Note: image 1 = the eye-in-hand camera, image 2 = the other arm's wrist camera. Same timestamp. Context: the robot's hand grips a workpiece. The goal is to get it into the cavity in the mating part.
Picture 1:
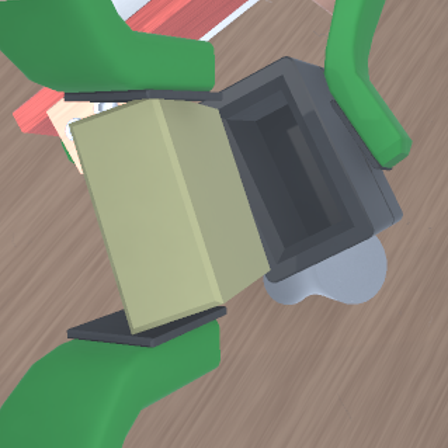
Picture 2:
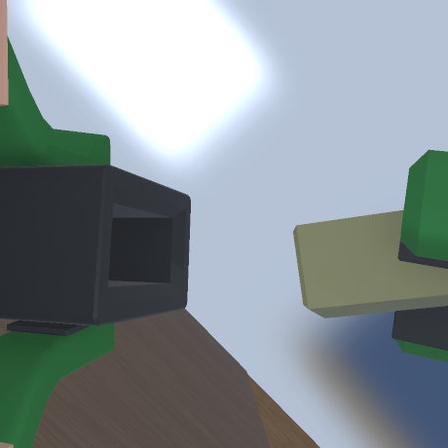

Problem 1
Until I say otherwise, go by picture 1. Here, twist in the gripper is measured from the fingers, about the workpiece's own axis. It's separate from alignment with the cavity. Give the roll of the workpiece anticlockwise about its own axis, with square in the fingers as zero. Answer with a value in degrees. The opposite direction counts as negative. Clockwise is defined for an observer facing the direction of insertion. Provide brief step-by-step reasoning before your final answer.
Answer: Across its leading end, its midline runs from [186, 125] to [235, 277]
Square in the fingers, that would run from [210, 121] to [210, 281]
So it's rolled about 18° anticlockwise
Answer: 18
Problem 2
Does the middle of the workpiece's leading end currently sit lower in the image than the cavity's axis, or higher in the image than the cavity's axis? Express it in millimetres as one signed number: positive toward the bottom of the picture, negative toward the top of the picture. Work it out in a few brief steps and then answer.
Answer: Leading end at [210, 200], cavity at [279, 169]
Gap along the axis ≈ 25.4 mm
Pushed straight in, it lands at [266, 190]
Its miss has a component of 18.7 px toward the bottom of the picture
Scale that way ≈ 5.47 px/mm
Offset = 18.7 / 5.47 = 3.4 mm
Answer: 3.4
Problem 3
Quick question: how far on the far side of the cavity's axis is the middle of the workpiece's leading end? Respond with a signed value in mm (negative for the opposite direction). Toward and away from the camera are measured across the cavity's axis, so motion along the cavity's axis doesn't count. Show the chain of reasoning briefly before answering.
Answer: Picture 1: leading end at [210, 200], cavity at [279, 169]
Picture 2: leading end at [307, 277], cavity at [153, 247]
Let g be the gap along the axis, d the offset away from picture 1's camera, and s the offset downward in picture 1
s ≈ 3.4 mm
In picture 1 it looks 11.0 mm out along the axis: 0.32 g + 0.95 d - 0.03 s = 11.0
In picture 2 it looks 24.2 mm out along the axis: 0.92 g - 0.13 d + 0.37 s = 24.2
Solving: g = 25.4 mm, d = 3.1 mm
Answer: 3.1
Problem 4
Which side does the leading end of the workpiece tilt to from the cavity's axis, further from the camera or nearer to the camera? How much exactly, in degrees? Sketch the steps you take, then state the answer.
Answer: If it were straight, the workpiece would be seen about 24° from end-on
It's seen about 15° from end-on
Its tail end leans 24 - 15 = 9° nearer to the camera, so its leading end points further from the camera
Answer: Further, 9°
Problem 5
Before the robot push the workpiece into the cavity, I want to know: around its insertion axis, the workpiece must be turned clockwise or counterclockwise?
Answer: Counterclockwise
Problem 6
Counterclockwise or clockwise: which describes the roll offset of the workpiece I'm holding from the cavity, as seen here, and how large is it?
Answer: Clockwise, 7°.
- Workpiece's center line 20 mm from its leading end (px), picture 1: [170, 207]
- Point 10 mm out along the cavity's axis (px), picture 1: [260, 171]
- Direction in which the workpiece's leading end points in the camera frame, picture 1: [0.10, 0.09, 0.99]
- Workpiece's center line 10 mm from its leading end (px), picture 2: [373, 269]
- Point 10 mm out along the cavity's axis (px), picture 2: [210, 249]
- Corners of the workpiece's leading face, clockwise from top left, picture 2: [292, 231], [311, 257], [320, 314], [303, 304]
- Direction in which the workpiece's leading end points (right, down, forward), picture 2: [-0.96, 0.17, 0.24]
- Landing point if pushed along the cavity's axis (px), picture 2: [157, 271]
